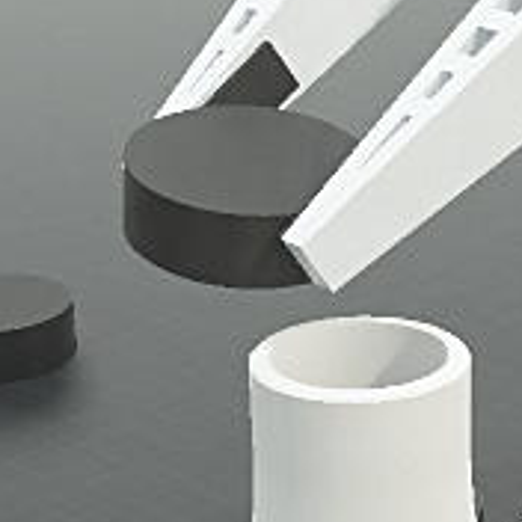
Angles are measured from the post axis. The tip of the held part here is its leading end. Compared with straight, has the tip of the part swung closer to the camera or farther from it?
farther
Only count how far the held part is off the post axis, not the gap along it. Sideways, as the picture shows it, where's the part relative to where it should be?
Too far left
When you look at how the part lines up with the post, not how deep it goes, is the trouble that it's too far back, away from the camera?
Yes
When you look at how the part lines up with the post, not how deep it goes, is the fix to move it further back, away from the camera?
No
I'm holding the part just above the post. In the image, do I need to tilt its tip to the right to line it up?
Yes
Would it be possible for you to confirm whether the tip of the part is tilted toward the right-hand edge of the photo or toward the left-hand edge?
It is tilted toward the left-hand edge.
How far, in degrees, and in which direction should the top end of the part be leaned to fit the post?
6° to the left
